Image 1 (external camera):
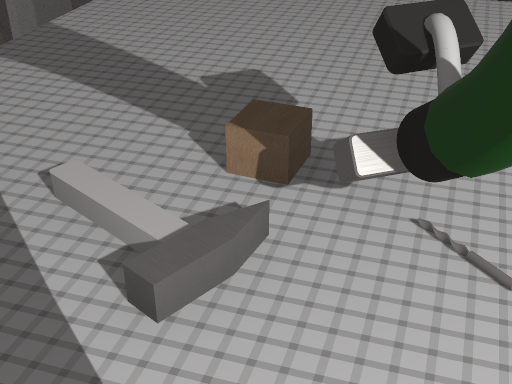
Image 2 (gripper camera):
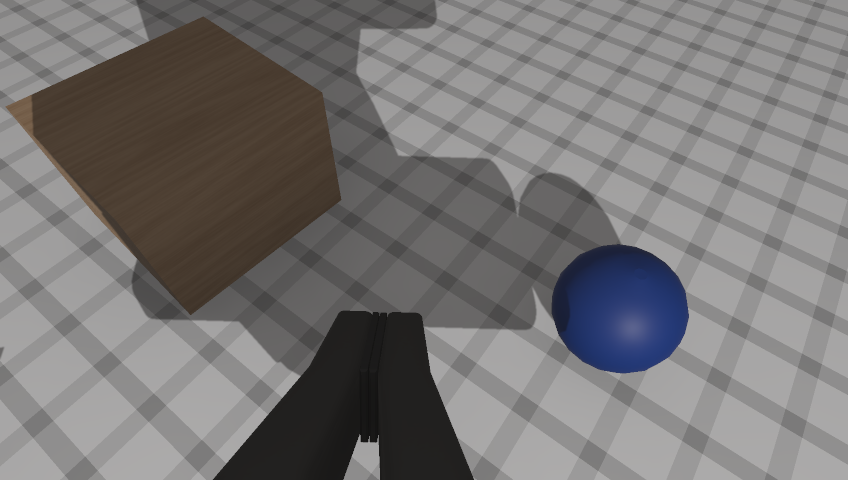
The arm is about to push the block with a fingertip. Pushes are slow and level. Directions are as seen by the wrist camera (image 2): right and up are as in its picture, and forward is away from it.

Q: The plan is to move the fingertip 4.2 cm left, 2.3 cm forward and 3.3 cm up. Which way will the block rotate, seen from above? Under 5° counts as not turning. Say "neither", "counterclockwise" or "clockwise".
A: neither

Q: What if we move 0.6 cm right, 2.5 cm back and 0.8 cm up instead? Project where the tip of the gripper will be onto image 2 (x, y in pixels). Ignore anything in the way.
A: (396, 330)

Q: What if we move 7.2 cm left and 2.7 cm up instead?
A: (95, 236)
